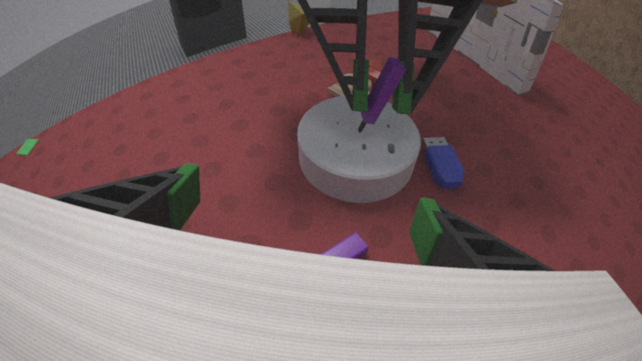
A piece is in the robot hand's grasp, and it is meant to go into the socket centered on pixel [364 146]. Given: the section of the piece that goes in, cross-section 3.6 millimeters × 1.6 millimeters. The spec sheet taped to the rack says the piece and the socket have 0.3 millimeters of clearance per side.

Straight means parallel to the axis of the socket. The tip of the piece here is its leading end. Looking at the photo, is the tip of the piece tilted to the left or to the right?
To the left.
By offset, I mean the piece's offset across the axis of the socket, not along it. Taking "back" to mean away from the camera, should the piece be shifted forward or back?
forward
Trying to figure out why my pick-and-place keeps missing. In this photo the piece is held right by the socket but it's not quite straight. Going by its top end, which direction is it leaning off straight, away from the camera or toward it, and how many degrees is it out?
Away from the camera, 5°
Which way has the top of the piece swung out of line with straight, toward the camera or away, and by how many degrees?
Away from the camera, 5°
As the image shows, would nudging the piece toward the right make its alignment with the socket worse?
No
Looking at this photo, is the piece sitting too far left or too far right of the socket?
It's sitting too far left.
